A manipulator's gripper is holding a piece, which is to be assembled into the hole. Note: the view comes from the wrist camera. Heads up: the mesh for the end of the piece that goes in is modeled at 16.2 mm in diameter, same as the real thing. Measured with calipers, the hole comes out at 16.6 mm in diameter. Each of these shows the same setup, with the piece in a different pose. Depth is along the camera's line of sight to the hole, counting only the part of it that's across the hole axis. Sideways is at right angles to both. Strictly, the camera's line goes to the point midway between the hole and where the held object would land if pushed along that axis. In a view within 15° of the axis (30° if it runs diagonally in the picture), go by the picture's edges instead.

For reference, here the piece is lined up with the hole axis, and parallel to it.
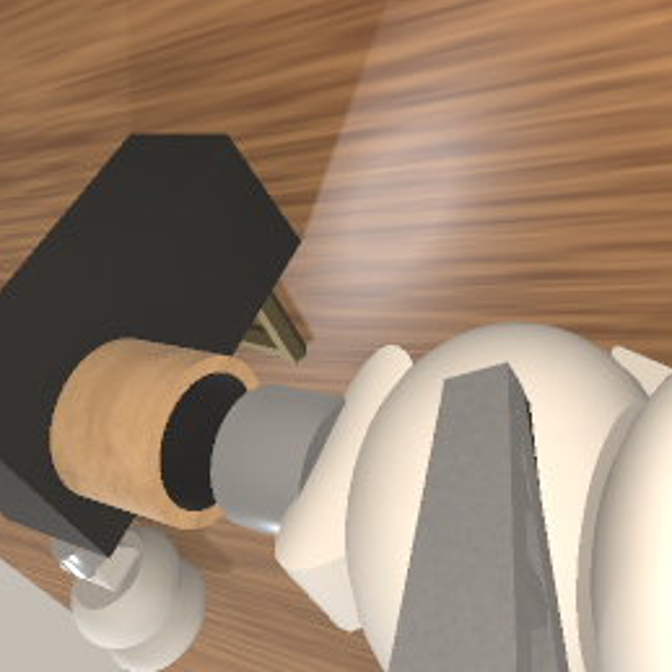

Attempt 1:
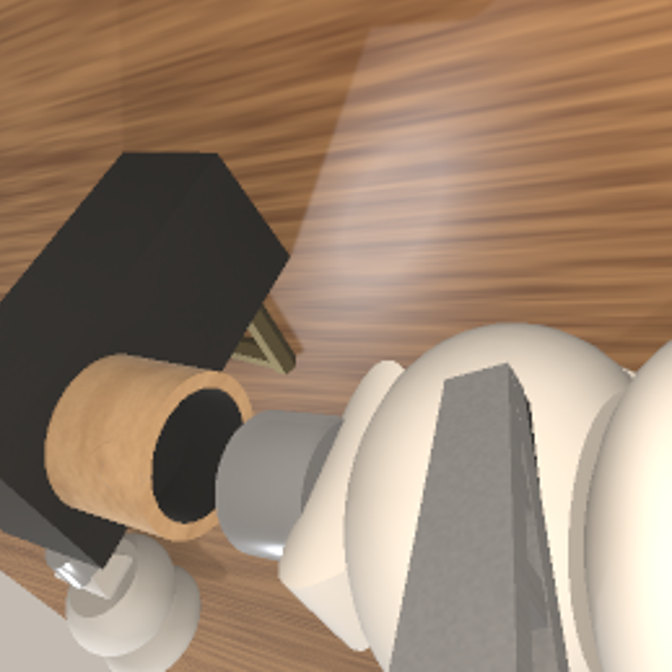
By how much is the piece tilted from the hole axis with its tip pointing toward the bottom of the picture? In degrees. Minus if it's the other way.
4

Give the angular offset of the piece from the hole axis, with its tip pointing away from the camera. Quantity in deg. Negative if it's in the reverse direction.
4

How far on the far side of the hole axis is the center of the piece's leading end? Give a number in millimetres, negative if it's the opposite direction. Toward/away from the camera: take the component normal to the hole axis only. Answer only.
-1.2

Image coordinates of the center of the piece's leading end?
(261, 479)

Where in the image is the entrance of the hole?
(200, 454)

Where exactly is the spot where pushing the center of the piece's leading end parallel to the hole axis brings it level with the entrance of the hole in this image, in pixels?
(191, 461)

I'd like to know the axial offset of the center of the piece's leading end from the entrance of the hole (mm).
12.3
